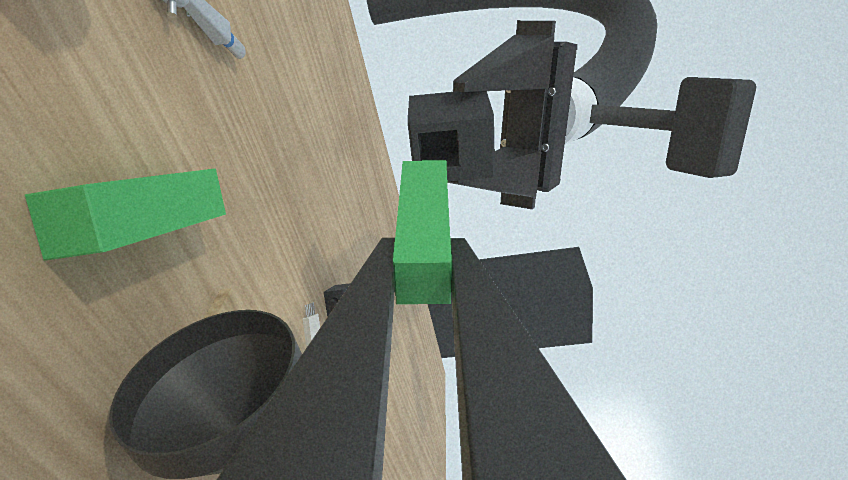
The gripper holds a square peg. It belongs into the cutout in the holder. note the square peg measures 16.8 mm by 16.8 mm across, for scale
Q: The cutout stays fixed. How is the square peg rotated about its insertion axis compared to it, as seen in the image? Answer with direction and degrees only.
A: clockwise 4 degrees
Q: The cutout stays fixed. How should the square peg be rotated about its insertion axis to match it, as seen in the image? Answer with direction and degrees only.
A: counterclockwise 4 degrees
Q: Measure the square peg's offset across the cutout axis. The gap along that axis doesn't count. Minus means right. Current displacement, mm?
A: 6.3 mm
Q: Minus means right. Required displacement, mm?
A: -6.3 mm
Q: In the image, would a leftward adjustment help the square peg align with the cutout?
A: No
